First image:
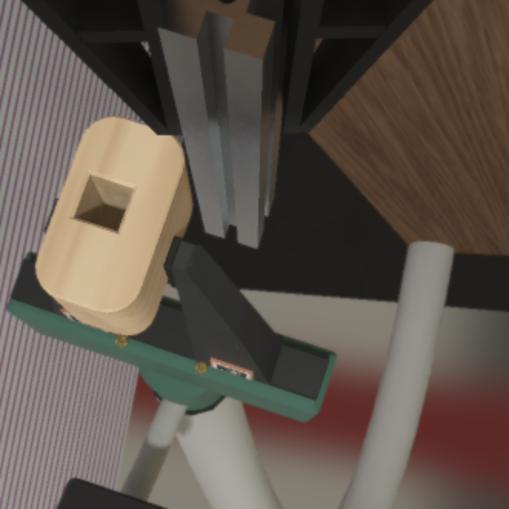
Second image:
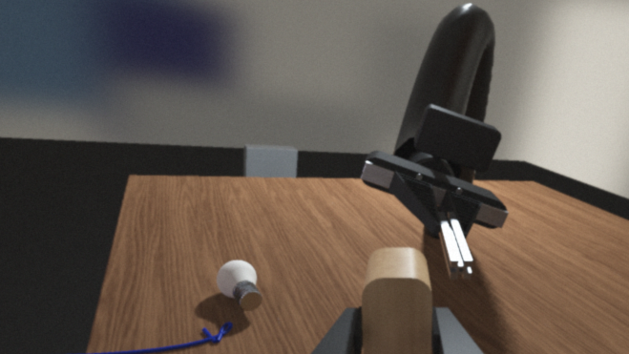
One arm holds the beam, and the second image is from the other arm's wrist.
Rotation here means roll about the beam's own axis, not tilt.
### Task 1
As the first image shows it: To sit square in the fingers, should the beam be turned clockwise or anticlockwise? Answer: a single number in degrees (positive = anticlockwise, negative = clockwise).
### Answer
19
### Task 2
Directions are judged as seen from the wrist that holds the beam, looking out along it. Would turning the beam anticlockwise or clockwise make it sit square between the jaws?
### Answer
Anticlockwise
